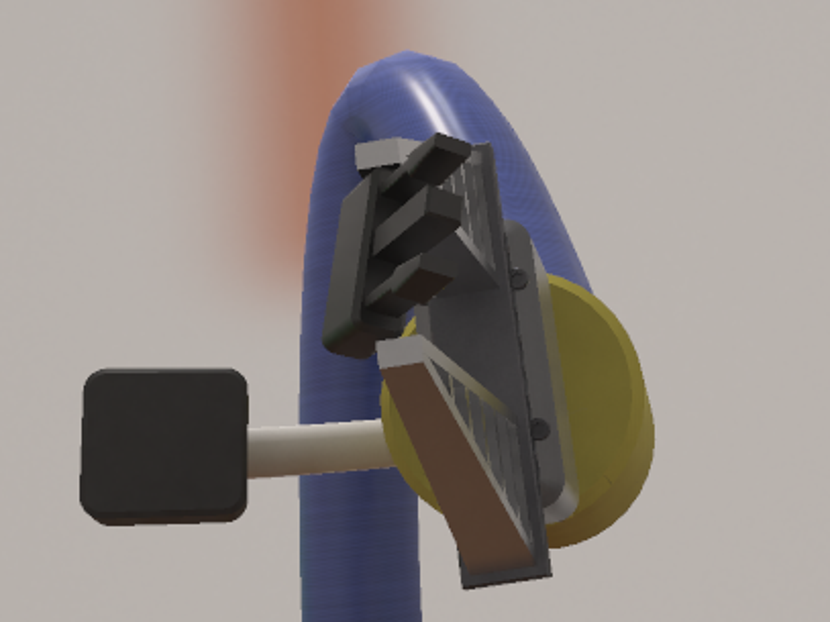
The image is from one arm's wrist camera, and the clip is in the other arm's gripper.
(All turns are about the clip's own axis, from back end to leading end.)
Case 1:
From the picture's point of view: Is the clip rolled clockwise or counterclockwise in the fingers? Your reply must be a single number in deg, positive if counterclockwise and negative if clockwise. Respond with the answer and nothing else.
-14

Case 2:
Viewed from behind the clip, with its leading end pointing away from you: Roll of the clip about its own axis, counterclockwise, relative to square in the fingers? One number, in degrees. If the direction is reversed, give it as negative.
14
